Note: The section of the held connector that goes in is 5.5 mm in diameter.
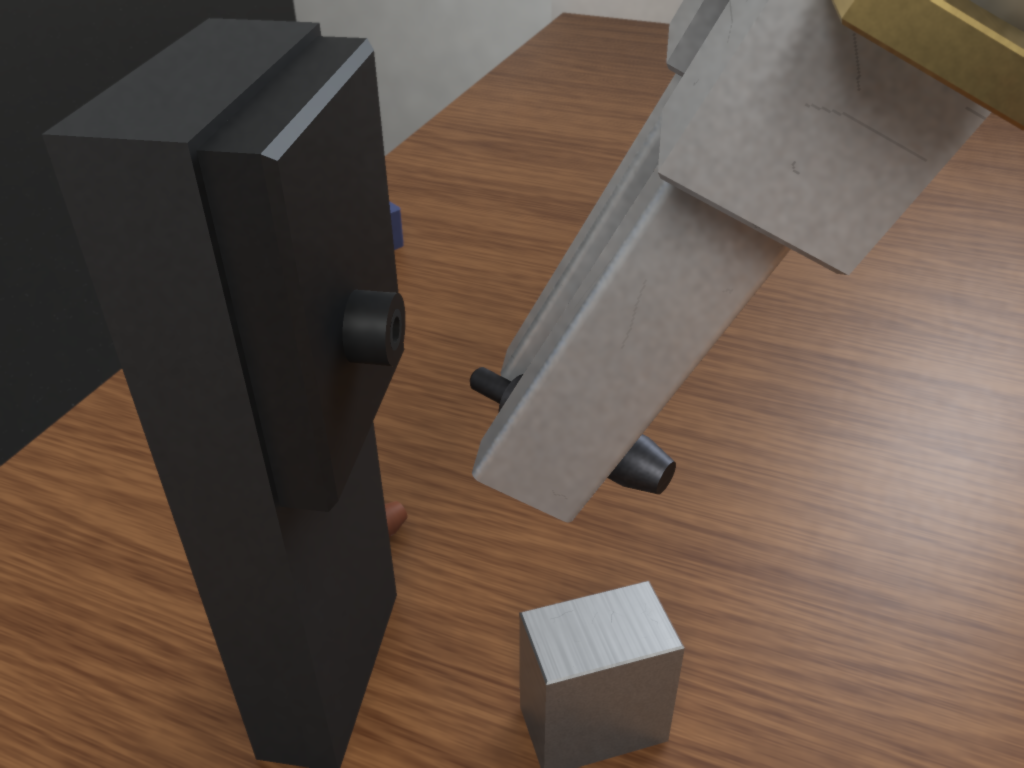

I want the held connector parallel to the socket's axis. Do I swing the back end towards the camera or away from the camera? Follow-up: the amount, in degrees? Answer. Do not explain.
away, 22°
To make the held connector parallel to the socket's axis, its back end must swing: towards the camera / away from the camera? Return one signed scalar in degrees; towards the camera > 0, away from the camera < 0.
-22
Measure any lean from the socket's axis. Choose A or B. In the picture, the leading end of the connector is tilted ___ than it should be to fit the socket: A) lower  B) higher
B
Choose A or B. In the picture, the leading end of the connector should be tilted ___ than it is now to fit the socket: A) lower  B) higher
A
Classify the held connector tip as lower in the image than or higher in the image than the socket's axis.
lower
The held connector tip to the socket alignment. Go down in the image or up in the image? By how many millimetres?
up, 9 mm
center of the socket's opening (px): (395, 329)
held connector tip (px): (475, 376)
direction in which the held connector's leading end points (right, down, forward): [-0.79, -0.41, 0.46]
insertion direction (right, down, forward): [-0.99, -0.09, 0.13]
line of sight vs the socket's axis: 75°
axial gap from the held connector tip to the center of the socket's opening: 19 mm
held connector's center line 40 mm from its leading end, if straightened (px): (659, 393)
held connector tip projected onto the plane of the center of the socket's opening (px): (390, 368)
